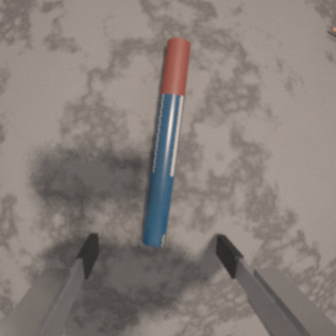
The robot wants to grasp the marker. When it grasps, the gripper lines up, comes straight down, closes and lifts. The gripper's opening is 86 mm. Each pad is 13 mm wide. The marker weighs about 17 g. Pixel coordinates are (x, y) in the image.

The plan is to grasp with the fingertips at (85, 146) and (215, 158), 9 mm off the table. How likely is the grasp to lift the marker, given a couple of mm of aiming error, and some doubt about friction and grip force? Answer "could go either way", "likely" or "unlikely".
could go either way
